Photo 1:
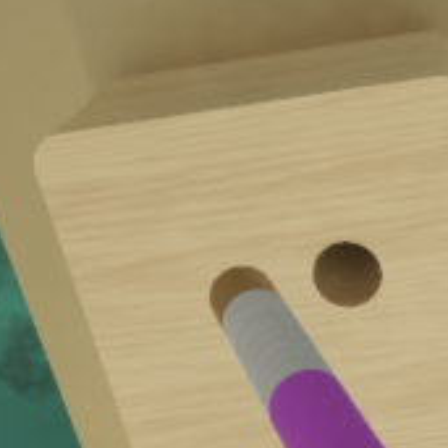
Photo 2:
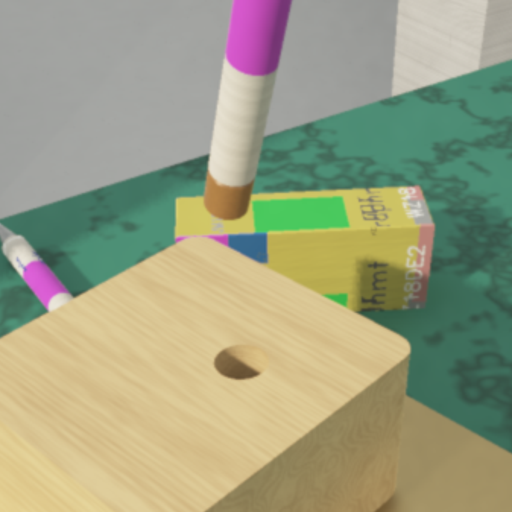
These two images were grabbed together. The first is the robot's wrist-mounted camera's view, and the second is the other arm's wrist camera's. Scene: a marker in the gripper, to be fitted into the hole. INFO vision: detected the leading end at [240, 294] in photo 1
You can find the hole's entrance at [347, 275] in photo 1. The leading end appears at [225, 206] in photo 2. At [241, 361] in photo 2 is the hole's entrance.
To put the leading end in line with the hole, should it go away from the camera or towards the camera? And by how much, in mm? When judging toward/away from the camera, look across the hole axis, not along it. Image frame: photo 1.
Away, 5.2 mm
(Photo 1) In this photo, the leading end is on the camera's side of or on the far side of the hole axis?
Camera's side
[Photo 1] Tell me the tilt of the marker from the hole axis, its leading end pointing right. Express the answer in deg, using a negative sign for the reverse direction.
-19
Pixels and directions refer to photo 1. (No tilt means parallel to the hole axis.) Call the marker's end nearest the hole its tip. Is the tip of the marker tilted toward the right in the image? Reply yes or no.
no
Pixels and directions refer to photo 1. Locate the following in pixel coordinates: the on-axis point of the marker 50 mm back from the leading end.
[318, 423]
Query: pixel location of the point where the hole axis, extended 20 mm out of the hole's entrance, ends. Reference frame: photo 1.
[343, 311]
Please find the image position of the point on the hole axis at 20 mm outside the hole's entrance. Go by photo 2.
[237, 299]
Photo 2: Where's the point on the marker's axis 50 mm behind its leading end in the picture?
[256, 34]
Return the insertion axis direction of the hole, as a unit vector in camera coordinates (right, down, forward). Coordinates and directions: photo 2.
[0.01, 0.72, 0.69]
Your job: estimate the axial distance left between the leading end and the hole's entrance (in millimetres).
35.1 mm
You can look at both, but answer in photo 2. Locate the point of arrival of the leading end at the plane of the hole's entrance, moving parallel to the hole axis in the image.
[232, 317]
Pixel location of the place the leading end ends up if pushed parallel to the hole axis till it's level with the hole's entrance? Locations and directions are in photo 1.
[261, 230]
